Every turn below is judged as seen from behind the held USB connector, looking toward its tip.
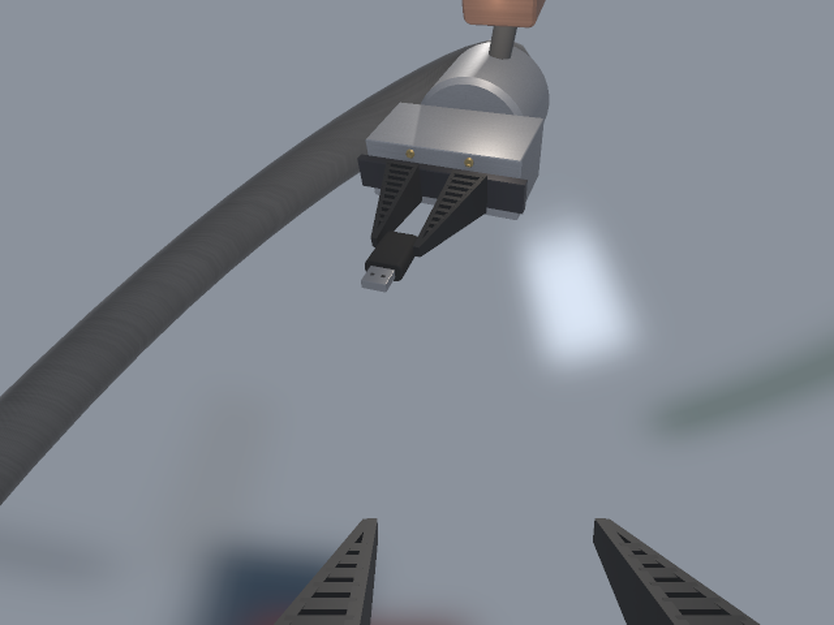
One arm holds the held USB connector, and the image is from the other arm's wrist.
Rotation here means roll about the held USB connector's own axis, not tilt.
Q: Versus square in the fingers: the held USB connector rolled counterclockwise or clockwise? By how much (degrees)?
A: Counterclockwise, 1°
